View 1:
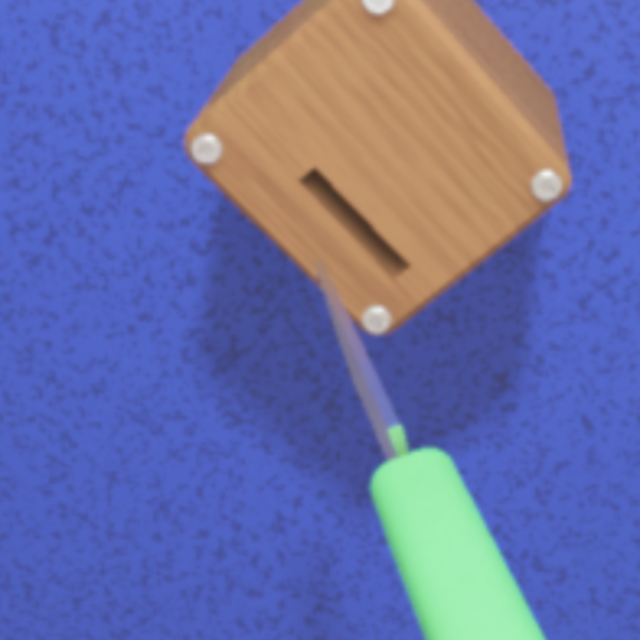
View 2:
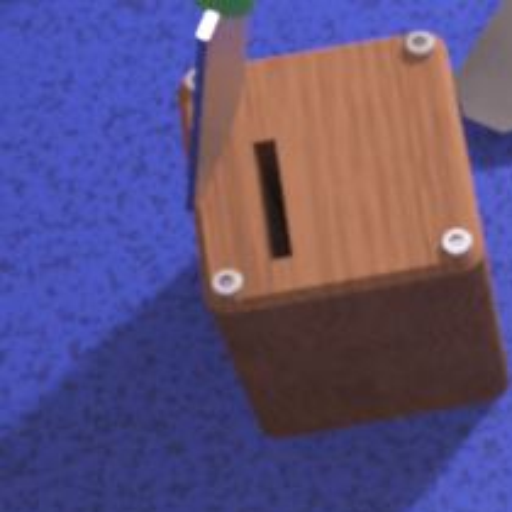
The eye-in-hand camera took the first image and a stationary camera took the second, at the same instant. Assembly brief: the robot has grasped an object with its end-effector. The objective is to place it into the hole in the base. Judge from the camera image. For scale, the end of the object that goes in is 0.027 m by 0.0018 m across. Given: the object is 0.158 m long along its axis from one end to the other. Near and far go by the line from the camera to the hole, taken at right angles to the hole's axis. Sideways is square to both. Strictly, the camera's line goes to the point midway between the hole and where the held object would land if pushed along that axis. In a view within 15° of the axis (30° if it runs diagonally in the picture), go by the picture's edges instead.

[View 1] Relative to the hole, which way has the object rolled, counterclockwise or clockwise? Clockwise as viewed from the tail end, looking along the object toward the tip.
Clockwise

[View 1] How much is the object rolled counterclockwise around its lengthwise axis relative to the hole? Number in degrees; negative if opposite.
-27

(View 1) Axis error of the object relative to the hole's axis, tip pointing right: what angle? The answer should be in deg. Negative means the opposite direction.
-15

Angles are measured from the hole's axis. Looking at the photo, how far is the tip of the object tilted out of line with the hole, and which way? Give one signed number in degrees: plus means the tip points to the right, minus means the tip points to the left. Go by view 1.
-15°

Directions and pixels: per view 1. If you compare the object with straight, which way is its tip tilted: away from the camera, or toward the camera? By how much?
Away from the camera, 6 degrees

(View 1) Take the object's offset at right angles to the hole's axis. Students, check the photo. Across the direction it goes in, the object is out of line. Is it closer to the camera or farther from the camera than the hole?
Farther

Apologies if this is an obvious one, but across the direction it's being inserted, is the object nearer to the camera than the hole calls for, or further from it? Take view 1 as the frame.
further

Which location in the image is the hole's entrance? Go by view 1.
[355, 223]

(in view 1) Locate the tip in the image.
[330, 304]

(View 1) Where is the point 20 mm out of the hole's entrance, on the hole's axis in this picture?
[346, 261]

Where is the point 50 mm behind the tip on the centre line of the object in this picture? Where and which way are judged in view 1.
[383, 422]

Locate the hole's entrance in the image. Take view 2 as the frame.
[272, 198]

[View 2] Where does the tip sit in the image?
[211, 173]

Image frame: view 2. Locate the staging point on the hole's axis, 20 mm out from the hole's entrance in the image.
[253, 143]

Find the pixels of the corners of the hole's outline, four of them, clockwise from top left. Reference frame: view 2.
[252, 142], [275, 138], [293, 256], [269, 260]

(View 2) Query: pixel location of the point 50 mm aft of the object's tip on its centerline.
[222, 47]

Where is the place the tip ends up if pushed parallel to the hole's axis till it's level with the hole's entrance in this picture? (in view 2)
[231, 226]

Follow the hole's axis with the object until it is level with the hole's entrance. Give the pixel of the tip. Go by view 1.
[340, 266]
